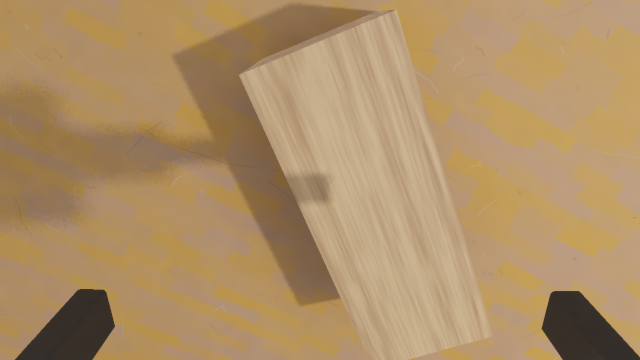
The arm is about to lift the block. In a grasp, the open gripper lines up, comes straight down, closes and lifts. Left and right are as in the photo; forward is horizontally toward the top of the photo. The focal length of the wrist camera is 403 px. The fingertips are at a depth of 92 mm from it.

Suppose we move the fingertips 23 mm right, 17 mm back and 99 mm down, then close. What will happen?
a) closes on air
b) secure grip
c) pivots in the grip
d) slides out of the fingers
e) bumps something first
b

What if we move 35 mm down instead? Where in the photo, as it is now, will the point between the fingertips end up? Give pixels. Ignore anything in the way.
(327, 230)

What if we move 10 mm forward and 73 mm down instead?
(326, 160)

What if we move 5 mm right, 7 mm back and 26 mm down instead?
(343, 268)

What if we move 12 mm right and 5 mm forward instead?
(381, 290)

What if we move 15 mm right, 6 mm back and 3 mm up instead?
(393, 340)

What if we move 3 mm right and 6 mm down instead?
(337, 290)
